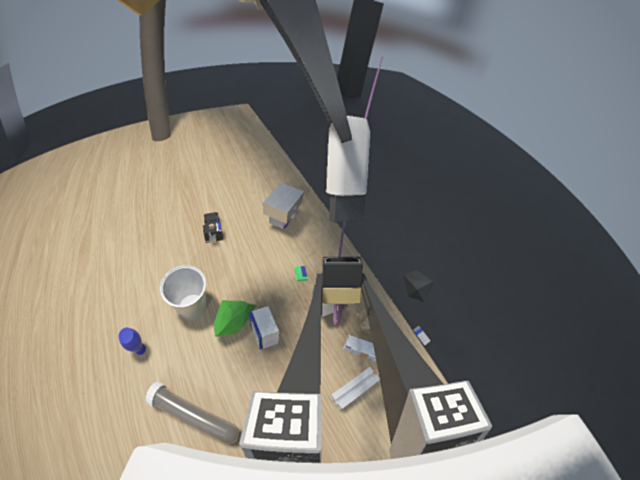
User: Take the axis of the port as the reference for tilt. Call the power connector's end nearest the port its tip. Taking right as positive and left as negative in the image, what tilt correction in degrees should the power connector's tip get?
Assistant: 2°
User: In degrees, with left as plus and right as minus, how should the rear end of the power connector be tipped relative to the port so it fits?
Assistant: +2°
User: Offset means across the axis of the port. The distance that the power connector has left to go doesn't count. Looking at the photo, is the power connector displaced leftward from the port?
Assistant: No
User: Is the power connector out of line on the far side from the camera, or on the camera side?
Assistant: On the camera side, 5.6 mm.
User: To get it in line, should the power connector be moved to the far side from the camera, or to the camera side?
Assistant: To the far side from the camera, 5.6 mm.
